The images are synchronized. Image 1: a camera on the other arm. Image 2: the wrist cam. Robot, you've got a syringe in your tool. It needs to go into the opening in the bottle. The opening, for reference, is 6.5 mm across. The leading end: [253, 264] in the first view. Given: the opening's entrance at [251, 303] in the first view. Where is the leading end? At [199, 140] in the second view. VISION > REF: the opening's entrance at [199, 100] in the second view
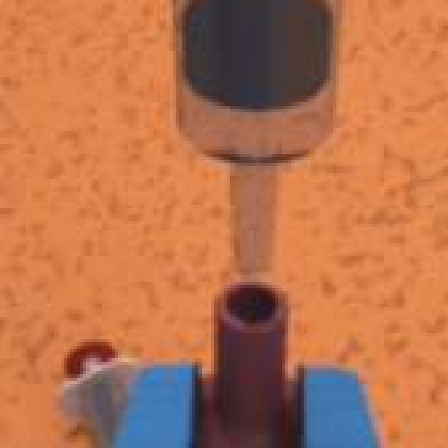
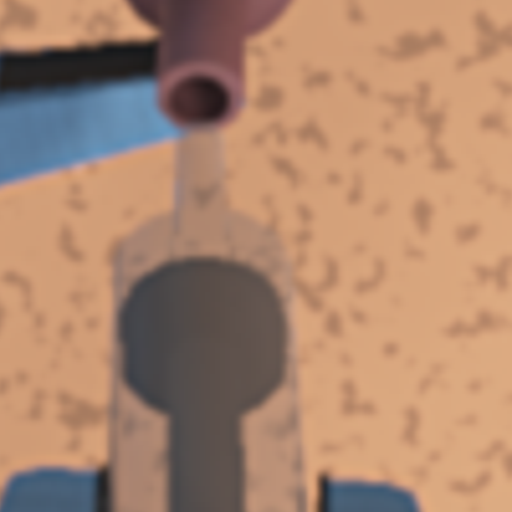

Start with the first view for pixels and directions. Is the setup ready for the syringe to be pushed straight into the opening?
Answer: No. Swing the syringe's tail end 2.8° towards the camera, pivoting on its leading end. Then guide it straight in.
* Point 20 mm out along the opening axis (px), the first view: [256, 173]
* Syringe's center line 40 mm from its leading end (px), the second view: [205, 431]
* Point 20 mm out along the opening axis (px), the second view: [192, 232]
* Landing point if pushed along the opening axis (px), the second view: [202, 99]
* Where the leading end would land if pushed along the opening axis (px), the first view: [251, 302]
